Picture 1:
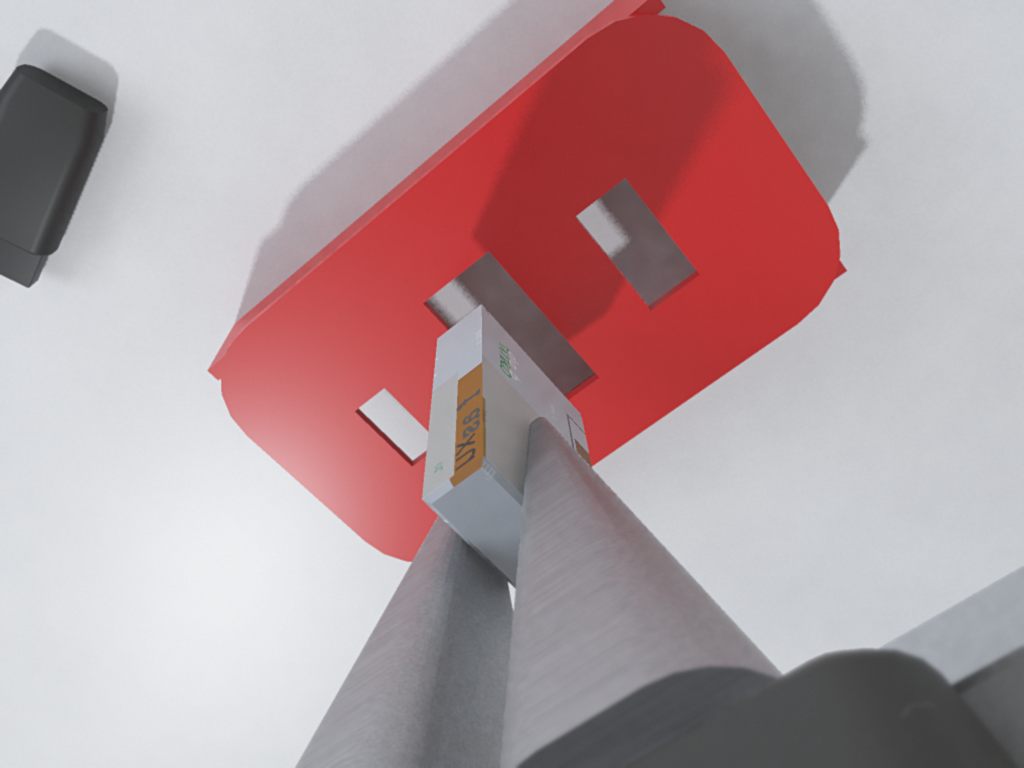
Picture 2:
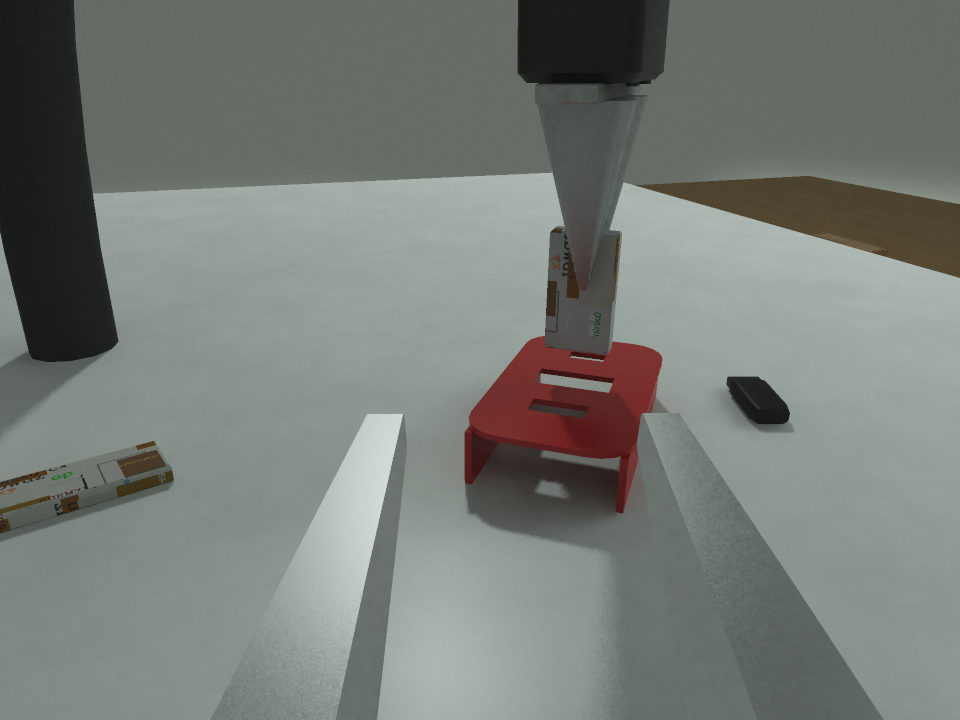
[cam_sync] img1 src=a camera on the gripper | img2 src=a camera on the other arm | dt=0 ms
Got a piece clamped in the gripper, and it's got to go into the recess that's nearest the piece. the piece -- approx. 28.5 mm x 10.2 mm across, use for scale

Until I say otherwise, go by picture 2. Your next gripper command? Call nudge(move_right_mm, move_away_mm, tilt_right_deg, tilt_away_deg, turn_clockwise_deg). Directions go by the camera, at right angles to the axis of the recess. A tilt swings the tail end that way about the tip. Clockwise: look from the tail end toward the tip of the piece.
nudge(-1.0, -0.4, 0, 0, 0)
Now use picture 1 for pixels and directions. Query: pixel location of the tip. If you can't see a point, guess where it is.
(510, 375)
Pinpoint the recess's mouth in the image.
(513, 341)
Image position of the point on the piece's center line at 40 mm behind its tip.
(519, 497)
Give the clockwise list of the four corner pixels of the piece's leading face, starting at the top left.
(444, 337), (481, 308), (574, 411), (538, 437)
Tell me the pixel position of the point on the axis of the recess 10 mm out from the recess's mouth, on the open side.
(515, 363)
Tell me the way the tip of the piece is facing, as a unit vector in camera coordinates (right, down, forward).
[-0.03, -0.44, 0.89]
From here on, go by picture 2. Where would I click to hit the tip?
(578, 347)
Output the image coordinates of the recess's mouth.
(573, 380)
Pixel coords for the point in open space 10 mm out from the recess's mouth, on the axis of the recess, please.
(575, 359)
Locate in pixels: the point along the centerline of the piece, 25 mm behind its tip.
(581, 294)
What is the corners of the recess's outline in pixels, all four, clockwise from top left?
(541, 368), (614, 378), (608, 392), (532, 381)
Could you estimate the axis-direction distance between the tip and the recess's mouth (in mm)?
15.7 mm
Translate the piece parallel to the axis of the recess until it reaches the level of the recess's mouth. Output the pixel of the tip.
(576, 379)
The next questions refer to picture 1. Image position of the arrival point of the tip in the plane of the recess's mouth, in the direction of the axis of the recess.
(508, 339)
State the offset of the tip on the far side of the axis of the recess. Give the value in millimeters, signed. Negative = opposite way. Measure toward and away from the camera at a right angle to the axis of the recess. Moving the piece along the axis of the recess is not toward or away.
-0.4
